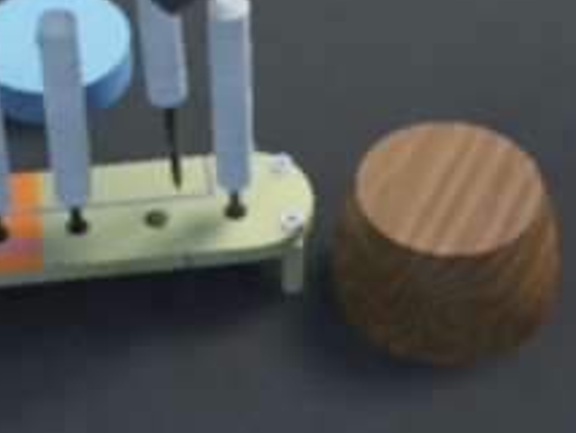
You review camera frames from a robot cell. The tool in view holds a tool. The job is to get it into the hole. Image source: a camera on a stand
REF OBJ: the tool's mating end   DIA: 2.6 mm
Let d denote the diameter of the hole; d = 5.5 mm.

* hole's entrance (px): (156, 219)
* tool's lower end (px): (178, 191)
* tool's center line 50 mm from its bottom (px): (158, 18)
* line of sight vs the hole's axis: 44 degrees
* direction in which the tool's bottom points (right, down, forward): [0.07, 0.76, 0.64]
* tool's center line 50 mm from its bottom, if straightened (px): (168, 17)
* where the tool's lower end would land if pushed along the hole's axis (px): (179, 199)

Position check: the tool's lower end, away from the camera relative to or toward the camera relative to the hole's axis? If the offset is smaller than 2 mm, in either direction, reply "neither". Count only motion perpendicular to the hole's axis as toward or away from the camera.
away
